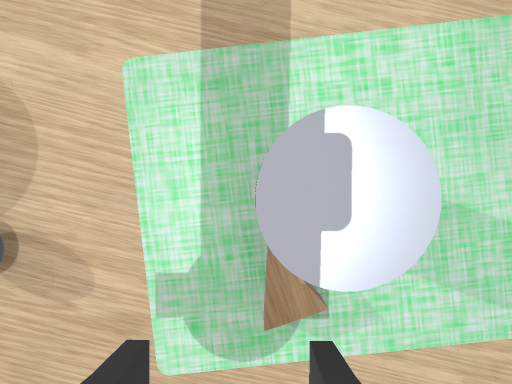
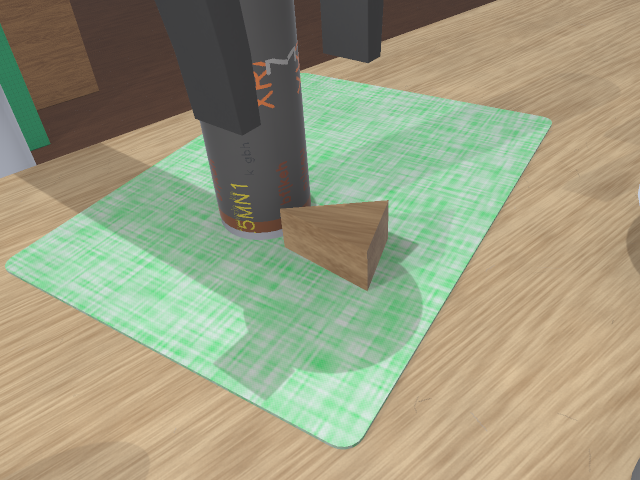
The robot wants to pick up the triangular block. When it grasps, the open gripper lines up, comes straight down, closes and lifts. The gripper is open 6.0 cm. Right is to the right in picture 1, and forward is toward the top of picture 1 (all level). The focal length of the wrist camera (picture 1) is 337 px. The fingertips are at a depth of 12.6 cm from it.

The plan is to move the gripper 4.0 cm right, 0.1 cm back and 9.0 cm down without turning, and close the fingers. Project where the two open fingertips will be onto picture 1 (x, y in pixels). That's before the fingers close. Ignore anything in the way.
(257, 293) and (350, 294)

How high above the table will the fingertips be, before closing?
1.5 cm

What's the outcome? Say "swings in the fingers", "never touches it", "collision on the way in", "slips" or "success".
success
